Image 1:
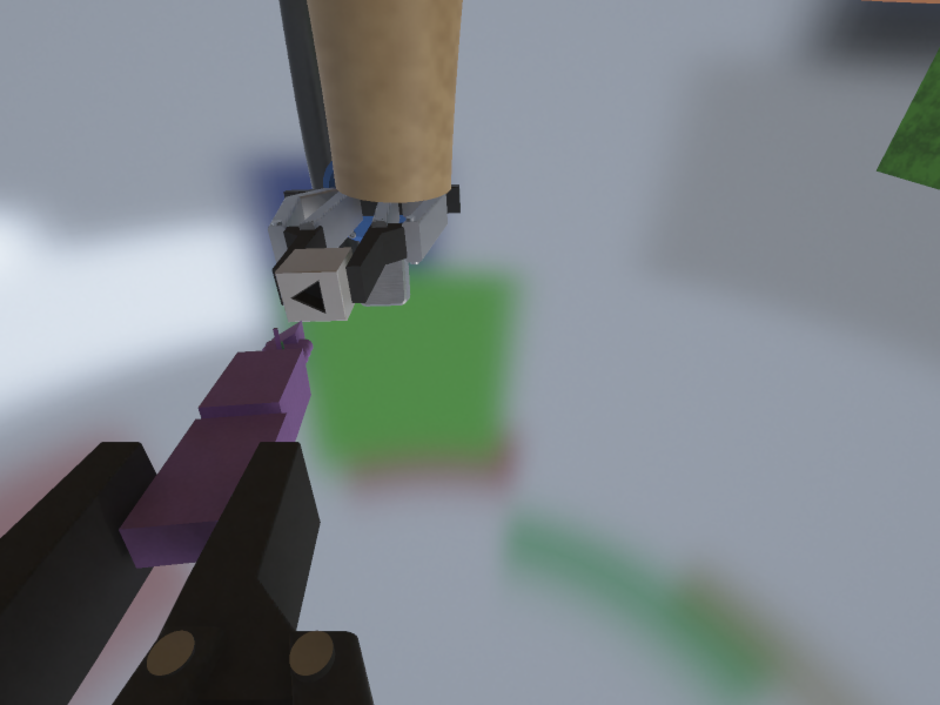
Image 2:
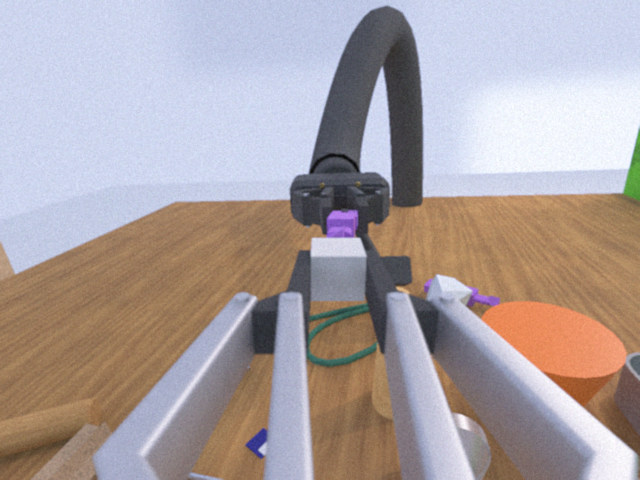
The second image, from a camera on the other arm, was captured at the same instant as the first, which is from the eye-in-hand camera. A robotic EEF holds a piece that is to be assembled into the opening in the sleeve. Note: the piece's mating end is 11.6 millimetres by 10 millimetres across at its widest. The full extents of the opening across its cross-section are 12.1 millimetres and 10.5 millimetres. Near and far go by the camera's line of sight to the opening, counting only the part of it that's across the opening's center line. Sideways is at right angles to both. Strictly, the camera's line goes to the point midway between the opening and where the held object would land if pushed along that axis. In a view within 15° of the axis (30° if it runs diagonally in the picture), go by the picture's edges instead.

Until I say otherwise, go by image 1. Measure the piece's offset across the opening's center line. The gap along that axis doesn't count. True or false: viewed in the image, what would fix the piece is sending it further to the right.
False

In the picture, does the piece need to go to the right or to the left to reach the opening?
It needs to go to the left.

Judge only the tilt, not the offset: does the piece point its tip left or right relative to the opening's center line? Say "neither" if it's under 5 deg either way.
neither

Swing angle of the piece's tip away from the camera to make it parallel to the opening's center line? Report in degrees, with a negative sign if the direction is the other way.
-9

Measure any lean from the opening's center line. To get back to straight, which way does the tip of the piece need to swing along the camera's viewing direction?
Toward the camera
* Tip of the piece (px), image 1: (294, 336)
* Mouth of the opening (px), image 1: (311, 297)
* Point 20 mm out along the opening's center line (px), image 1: (295, 323)
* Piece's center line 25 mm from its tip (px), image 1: (275, 374)
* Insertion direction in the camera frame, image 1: [0.00, -0.54, 0.84]
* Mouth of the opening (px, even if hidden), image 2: (335, 258)
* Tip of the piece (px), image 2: (337, 239)
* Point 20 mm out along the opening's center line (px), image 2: (334, 244)
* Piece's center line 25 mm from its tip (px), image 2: (340, 230)
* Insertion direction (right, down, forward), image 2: [0.00, 0.32, -0.95]
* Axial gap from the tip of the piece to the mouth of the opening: 2.84 cm
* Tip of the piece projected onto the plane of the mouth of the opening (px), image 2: (340, 257)
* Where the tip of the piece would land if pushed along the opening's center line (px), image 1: (318, 297)
